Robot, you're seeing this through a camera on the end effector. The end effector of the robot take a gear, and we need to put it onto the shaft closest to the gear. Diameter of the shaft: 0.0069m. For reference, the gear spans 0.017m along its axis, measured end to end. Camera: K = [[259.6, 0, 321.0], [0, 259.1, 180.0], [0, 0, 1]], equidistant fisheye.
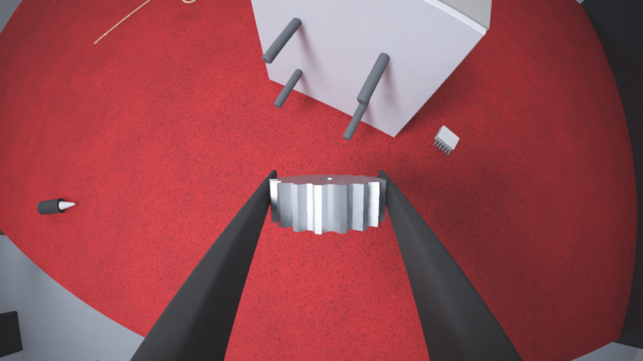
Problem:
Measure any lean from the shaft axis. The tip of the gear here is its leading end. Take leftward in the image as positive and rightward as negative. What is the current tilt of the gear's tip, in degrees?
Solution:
27°
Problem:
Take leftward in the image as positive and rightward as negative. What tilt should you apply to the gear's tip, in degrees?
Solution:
-27°
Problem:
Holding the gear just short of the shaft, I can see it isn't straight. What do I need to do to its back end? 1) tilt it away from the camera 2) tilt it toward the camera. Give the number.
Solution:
2
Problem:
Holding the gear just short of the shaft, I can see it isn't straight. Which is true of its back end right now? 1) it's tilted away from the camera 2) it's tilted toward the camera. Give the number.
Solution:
1
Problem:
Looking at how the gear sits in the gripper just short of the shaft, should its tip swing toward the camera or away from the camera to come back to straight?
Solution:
Its tip should swing 17° away from the camera.
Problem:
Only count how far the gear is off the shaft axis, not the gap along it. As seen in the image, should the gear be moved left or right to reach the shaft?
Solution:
Left
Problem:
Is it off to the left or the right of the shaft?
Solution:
right
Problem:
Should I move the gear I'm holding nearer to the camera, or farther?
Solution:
I should move it farther.
